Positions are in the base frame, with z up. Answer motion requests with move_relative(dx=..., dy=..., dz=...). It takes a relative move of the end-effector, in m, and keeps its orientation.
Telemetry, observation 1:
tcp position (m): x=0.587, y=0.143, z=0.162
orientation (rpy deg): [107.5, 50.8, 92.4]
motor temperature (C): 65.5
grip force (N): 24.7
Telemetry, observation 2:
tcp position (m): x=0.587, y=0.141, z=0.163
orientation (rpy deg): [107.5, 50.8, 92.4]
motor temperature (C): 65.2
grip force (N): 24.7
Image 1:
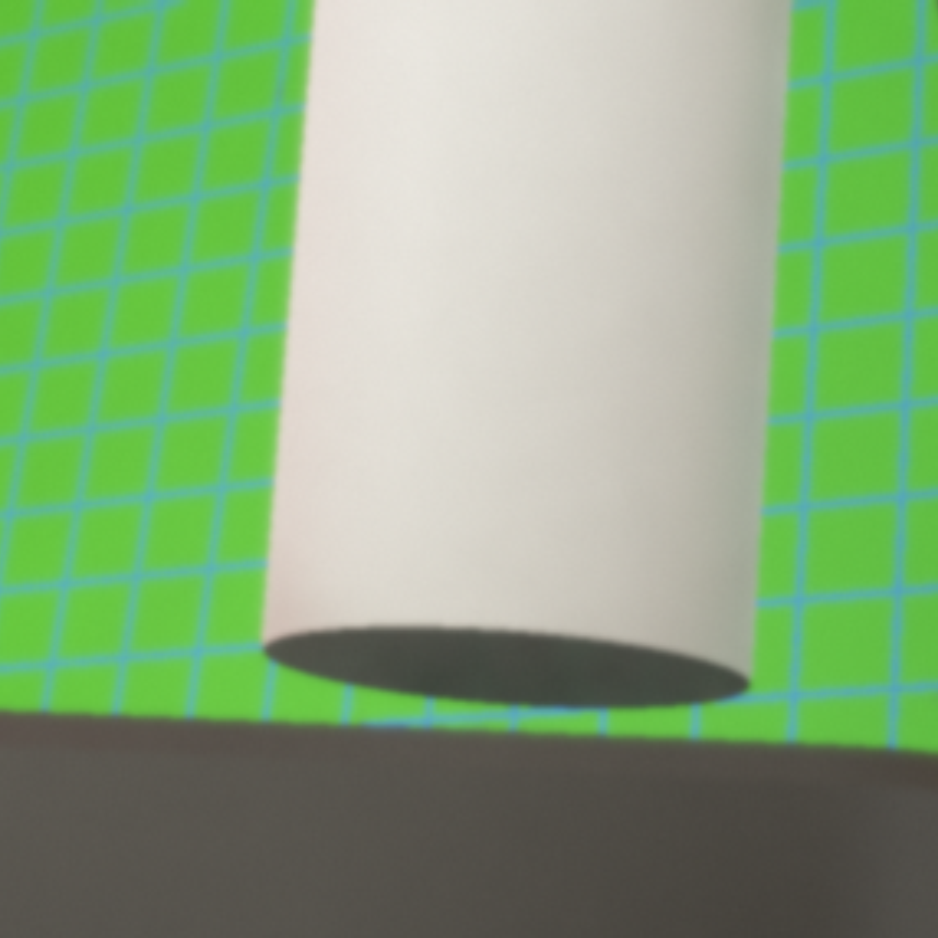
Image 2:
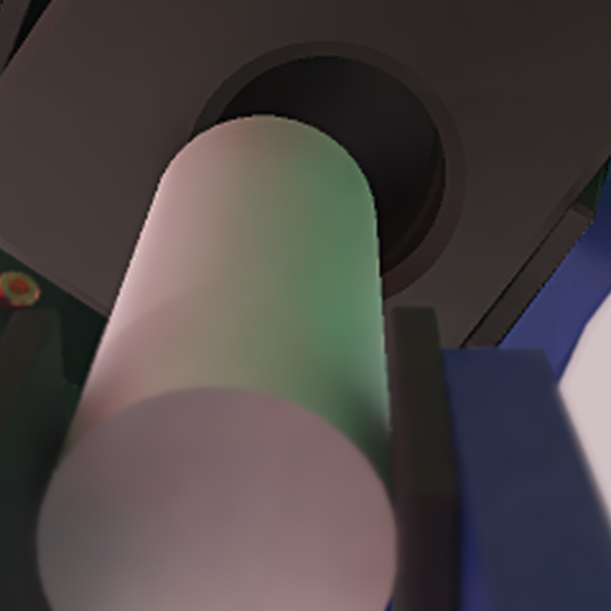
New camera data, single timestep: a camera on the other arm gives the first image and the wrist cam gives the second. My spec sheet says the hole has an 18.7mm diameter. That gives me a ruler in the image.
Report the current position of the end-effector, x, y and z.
x=0.587, y=0.141, z=0.163
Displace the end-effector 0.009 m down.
move_relative(dx=0.000, dy=0.000, dz=-0.009)
